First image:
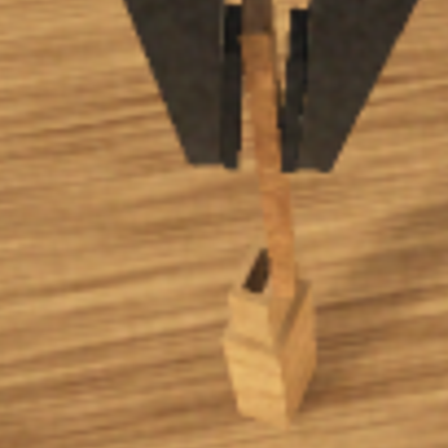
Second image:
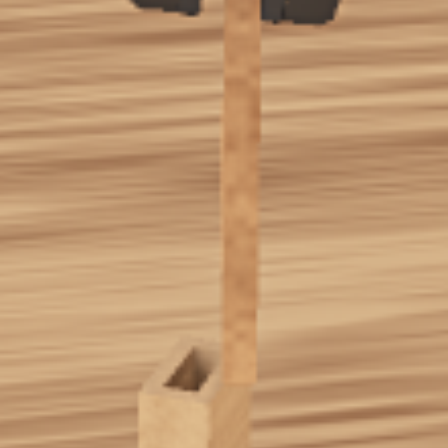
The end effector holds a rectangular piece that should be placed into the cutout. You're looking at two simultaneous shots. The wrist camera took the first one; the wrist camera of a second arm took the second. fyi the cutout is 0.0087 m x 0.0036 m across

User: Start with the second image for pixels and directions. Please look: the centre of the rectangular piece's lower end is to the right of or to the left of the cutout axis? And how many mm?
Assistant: right, 4.2 mm
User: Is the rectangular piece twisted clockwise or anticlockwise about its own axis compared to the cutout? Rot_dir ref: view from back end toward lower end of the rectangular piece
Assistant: anticlockwise
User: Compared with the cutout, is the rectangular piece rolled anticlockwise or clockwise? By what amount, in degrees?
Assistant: anticlockwise, 20°
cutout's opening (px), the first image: [261, 270]
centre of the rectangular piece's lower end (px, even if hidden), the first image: [284, 275]
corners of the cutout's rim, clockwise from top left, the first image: [261, 246], [280, 252], [261, 295], [241, 288]
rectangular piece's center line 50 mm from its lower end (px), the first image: [264, 86]
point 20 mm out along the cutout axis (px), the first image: [251, 207]
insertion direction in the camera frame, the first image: [0.01, 0.51, 0.86]
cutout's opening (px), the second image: [195, 369]
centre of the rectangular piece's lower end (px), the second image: [238, 366]
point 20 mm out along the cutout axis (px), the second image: [196, 183]
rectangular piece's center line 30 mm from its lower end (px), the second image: [241, 83]
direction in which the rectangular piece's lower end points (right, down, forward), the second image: [-0.03, 0.94, 0.35]
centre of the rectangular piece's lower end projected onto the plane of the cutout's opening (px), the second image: [238, 376]
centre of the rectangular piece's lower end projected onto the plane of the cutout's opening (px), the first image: [285, 278]
